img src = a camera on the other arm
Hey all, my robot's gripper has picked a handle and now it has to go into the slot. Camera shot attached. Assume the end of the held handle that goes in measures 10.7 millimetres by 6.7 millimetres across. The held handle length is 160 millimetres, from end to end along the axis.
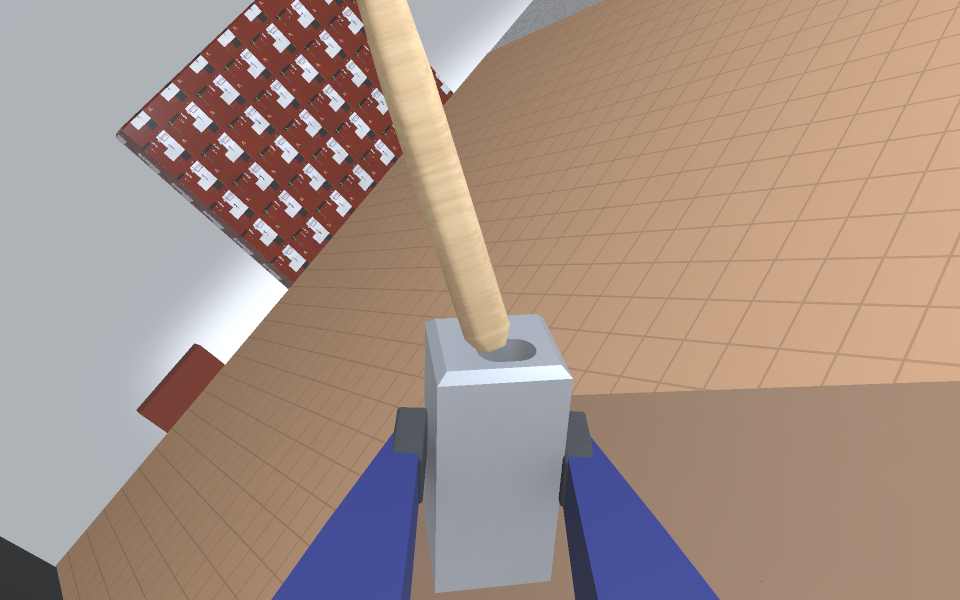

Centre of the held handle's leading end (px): (492, 347)
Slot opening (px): (506, 350)
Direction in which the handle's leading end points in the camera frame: [0.29, 0.91, 0.30]
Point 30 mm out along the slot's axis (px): (514, 228)
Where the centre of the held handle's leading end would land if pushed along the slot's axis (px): (491, 358)
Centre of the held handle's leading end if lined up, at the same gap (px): (507, 338)
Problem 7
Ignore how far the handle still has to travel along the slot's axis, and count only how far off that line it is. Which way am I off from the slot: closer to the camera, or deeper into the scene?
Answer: Closer to the camera.
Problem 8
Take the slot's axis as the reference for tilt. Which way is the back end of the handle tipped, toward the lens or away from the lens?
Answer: Away from the lens
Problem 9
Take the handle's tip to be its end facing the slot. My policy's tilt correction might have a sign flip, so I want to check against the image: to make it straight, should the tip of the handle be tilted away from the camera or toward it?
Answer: The tip should be tilted away from the camera.
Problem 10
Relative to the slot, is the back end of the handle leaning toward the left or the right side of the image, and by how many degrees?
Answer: Toward the left side, 19 degrees
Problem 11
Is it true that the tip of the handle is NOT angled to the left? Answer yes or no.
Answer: yes
